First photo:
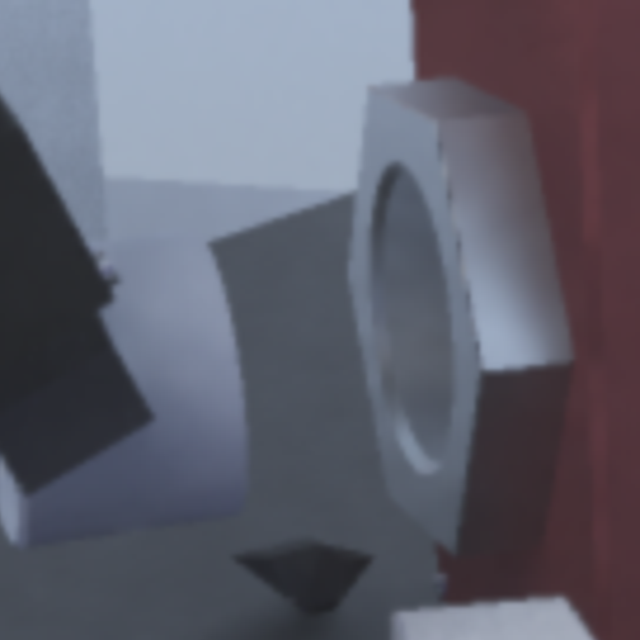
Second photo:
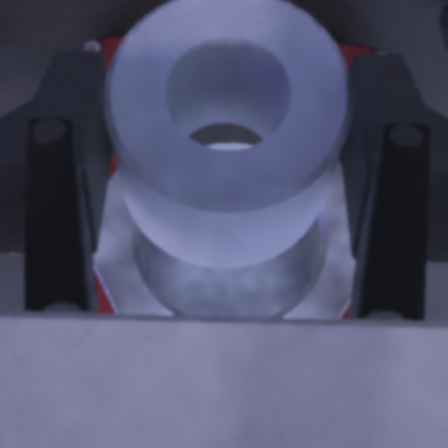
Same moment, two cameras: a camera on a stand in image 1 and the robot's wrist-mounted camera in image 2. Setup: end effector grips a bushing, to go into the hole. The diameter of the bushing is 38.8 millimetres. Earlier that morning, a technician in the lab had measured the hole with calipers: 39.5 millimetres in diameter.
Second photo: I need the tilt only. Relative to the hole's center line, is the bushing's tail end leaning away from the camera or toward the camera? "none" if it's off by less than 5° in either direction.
none
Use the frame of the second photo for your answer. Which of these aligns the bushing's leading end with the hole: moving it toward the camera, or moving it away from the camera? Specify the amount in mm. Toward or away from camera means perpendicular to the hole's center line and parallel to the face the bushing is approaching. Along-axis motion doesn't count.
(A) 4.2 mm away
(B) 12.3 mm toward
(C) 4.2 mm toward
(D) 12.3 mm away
C
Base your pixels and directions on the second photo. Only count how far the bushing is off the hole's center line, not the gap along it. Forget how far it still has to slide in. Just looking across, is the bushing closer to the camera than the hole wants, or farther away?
farther away
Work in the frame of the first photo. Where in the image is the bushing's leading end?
(213, 373)
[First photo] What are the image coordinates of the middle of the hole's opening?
(409, 318)
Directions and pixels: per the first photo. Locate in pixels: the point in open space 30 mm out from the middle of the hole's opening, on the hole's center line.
(196, 341)
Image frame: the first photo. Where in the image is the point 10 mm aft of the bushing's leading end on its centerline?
(141, 383)
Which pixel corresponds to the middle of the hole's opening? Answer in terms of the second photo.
(229, 234)
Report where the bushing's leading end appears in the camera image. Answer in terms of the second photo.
(223, 169)
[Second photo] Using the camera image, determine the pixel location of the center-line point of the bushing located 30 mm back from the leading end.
(228, 93)
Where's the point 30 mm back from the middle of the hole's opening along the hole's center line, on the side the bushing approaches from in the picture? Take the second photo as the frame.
(231, 188)
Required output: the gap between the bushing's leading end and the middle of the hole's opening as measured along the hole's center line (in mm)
28.3 mm
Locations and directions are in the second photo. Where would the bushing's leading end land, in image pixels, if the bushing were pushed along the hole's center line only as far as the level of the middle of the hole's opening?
(223, 216)
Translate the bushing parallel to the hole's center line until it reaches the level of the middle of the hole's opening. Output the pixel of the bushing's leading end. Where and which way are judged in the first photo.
(414, 351)
